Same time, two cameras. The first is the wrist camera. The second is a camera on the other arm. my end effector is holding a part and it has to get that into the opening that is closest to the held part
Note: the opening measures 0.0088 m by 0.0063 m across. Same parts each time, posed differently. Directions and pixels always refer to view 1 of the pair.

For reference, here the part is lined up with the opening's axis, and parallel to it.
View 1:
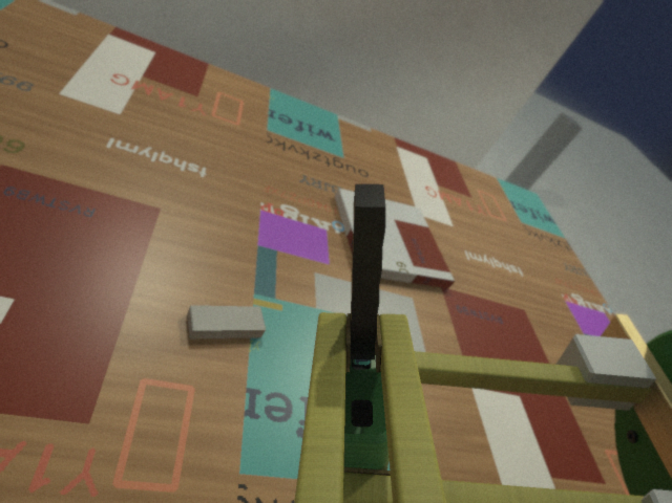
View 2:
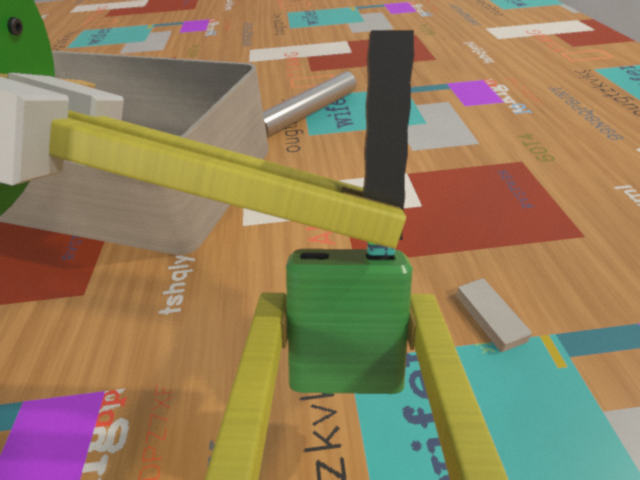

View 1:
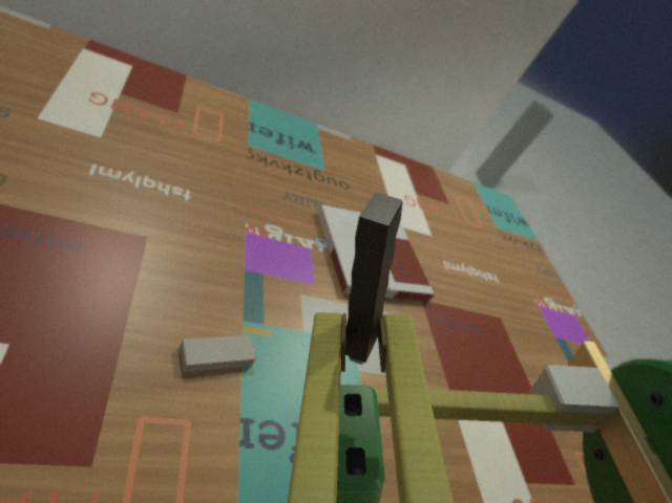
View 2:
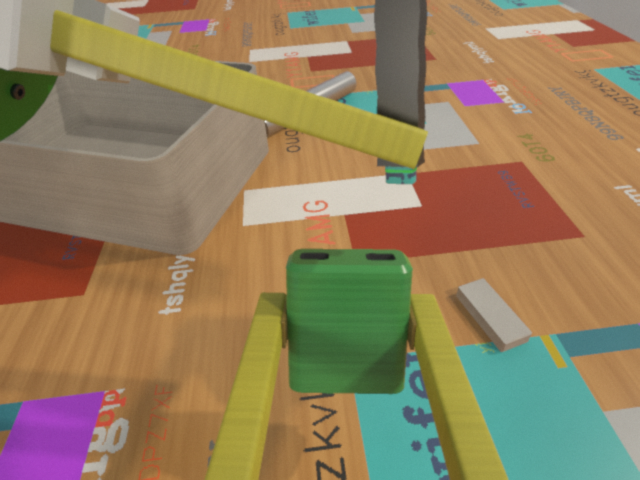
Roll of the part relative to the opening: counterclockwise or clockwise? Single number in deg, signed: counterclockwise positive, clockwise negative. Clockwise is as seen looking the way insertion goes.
-25
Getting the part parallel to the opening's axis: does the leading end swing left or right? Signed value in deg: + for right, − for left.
2
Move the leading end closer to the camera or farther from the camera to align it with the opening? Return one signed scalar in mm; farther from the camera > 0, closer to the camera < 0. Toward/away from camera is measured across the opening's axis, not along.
-4.7
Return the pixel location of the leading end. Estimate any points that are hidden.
[359, 353]
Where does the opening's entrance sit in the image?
[353, 404]
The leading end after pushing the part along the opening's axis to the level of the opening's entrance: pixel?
[356, 392]

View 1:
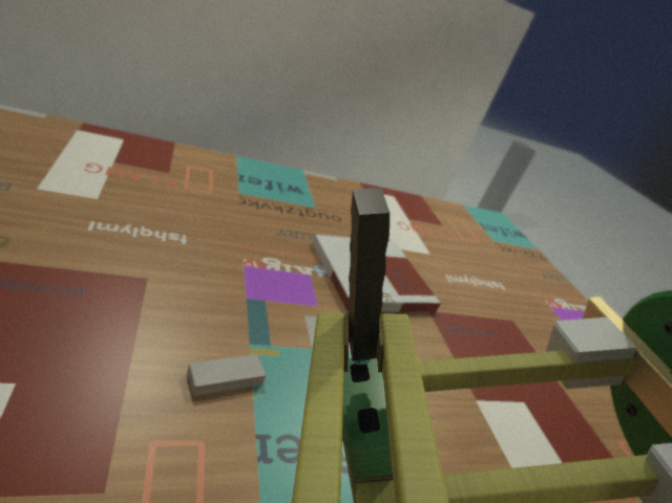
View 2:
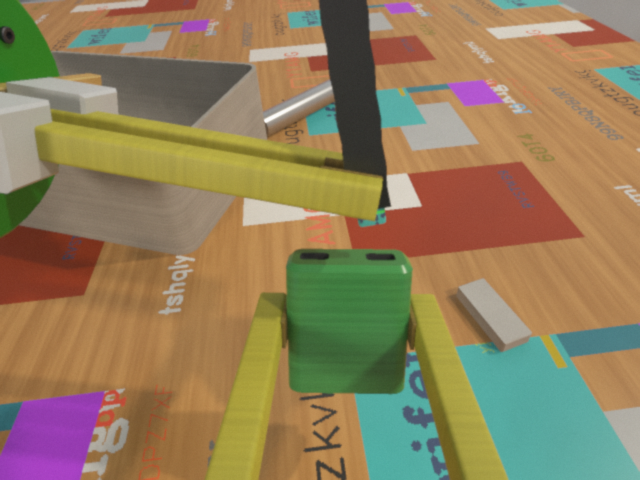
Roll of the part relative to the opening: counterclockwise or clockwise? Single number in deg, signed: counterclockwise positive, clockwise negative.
1
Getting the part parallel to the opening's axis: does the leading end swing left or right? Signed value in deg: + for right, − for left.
6
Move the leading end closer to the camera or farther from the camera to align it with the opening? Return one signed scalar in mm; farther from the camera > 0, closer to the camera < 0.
3.0
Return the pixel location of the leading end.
[360, 354]
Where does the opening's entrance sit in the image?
[359, 372]
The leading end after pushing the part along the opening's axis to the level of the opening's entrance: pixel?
[363, 378]

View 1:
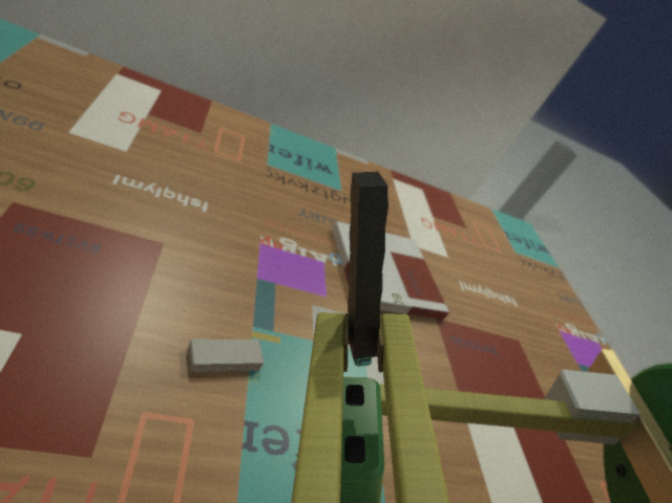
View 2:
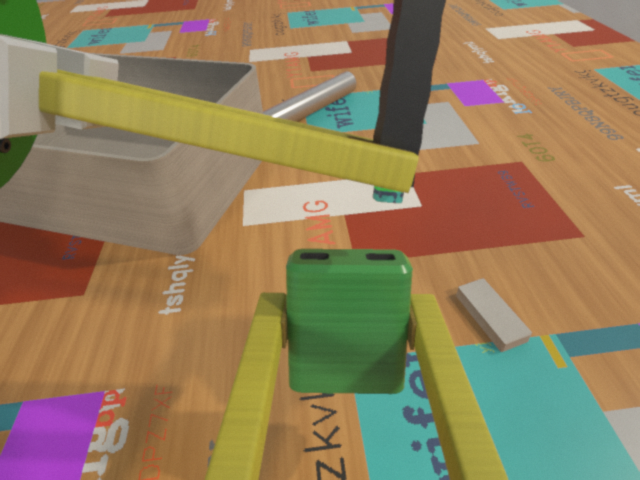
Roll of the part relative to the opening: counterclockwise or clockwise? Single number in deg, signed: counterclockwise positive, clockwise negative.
10
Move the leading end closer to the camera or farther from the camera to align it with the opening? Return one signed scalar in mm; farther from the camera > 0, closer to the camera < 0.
-1.0
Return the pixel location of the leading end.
[361, 357]
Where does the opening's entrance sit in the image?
[354, 394]
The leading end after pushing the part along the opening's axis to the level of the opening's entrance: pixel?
[359, 392]

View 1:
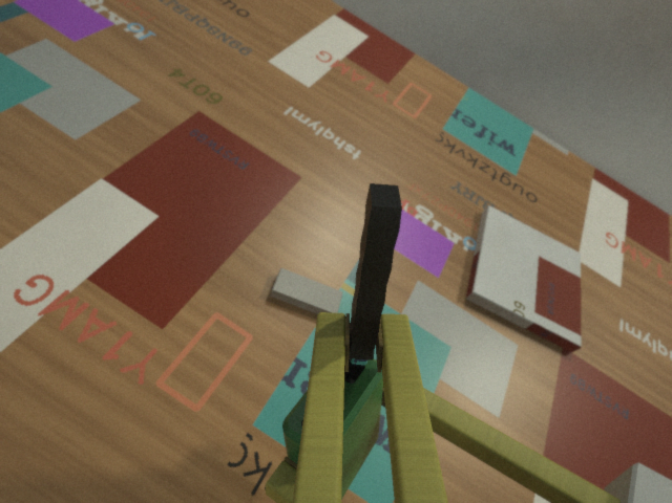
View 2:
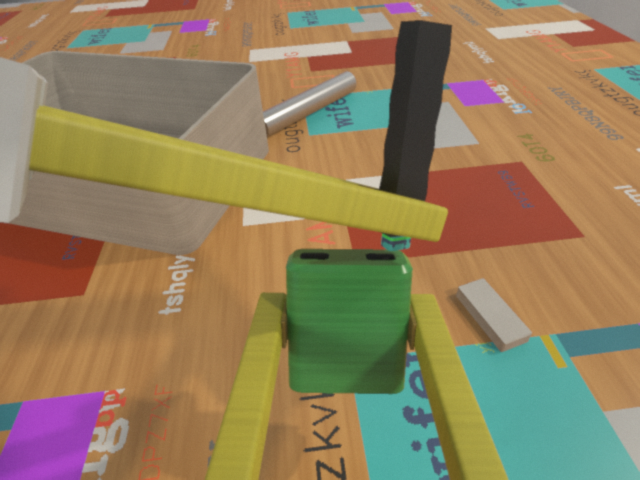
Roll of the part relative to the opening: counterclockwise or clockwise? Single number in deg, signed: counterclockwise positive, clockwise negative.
32
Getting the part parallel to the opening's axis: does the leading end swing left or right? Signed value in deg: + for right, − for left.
5
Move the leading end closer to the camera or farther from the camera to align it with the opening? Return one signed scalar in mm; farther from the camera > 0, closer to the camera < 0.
-3.7
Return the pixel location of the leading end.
[358, 355]
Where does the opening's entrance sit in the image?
[351, 370]
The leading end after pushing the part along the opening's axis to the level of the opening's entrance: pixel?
[358, 361]
